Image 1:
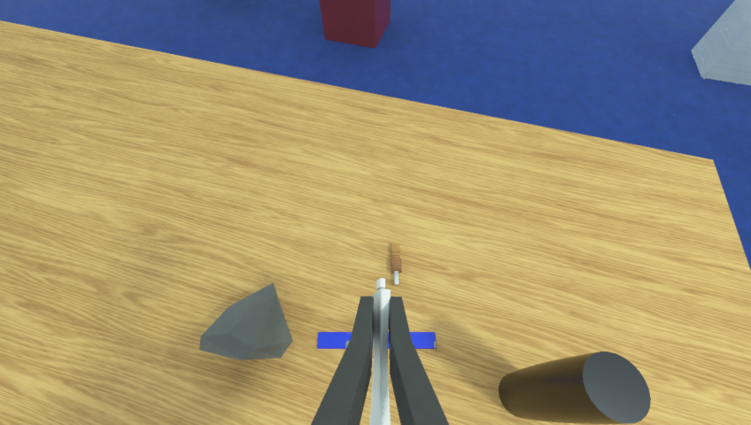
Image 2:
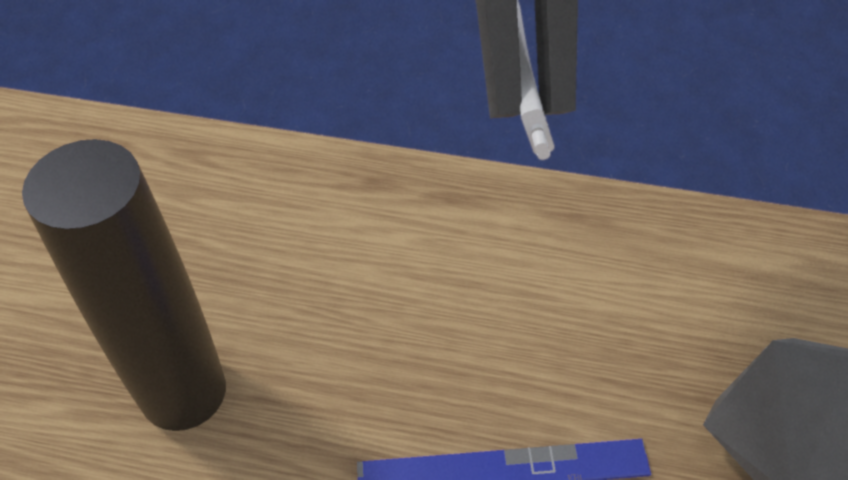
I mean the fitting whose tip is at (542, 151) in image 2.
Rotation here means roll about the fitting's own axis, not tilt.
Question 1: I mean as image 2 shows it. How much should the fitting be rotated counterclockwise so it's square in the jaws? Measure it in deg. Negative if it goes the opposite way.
-19.0
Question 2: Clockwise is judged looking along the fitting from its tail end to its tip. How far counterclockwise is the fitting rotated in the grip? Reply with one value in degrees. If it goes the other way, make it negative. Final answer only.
-19.0
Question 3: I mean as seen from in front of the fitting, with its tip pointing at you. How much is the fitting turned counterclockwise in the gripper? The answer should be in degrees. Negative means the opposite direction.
19.0
